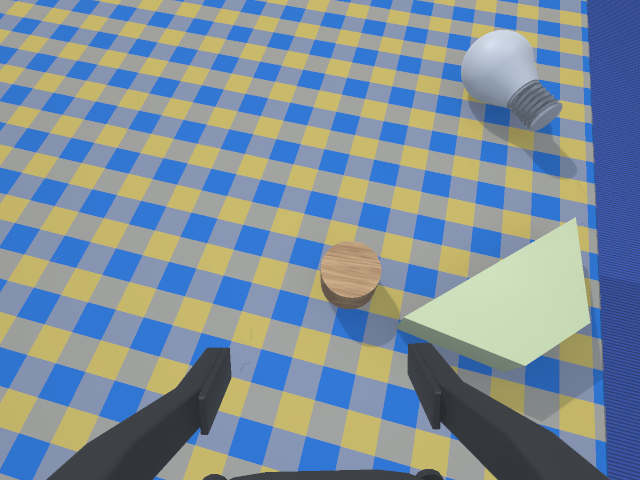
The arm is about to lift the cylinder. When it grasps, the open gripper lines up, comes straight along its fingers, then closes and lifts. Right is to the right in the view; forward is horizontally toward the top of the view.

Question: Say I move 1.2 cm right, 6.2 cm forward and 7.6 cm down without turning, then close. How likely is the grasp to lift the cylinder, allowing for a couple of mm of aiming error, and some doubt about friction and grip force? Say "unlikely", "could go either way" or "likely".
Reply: likely
